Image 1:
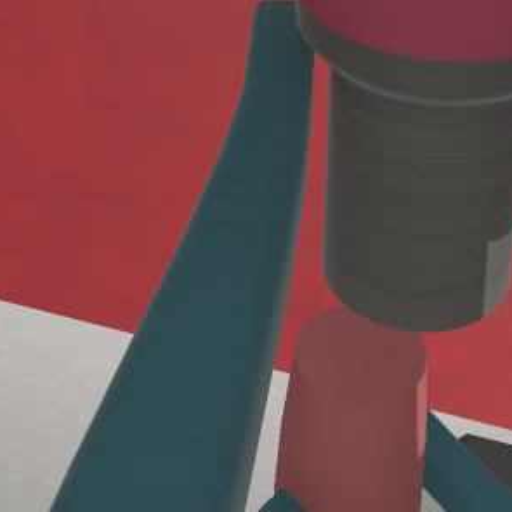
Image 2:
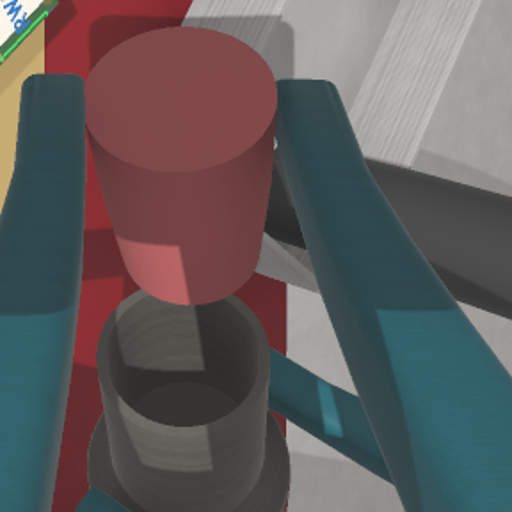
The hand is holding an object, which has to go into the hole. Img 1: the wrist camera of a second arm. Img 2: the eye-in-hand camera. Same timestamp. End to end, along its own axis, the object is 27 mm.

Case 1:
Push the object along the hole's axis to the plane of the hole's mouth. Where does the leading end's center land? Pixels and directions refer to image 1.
(367, 250)

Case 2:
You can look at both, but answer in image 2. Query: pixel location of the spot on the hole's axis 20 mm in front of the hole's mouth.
(178, 270)

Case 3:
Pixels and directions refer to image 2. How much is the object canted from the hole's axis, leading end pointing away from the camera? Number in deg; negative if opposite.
-2

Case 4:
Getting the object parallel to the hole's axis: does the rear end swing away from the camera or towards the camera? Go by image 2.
towards

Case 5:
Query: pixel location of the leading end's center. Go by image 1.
(360, 352)

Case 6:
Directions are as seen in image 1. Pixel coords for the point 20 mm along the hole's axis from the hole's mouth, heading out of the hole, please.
(404, 391)

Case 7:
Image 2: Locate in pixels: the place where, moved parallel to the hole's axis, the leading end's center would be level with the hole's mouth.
(193, 313)

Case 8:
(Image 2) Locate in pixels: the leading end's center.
(190, 245)

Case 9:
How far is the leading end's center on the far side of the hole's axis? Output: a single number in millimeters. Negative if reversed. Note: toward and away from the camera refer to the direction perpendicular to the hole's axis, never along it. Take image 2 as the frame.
6

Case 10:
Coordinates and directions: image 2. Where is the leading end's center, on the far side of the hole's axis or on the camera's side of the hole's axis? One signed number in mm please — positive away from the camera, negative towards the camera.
6

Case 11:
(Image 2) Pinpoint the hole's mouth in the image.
(182, 354)

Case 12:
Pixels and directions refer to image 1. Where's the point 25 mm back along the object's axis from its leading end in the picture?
(348, 485)

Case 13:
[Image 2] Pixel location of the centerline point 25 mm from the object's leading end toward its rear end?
(179, 105)

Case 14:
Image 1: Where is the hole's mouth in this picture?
(415, 264)
